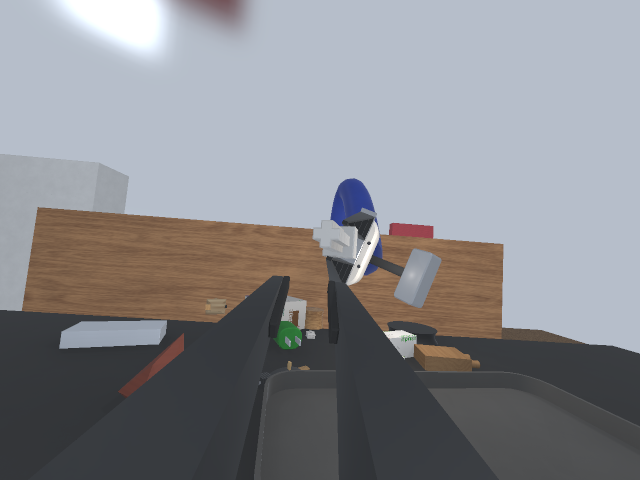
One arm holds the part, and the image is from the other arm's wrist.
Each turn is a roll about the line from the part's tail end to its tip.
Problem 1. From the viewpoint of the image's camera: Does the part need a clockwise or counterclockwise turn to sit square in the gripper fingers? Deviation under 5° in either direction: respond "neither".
Clockwise
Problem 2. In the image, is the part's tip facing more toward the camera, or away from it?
Toward
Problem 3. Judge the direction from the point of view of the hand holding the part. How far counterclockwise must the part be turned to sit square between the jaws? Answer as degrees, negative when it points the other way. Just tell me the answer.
20
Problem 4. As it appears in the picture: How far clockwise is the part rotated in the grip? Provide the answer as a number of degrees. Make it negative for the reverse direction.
-20
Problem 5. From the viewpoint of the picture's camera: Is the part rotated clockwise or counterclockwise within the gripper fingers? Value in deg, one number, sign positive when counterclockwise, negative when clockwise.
20
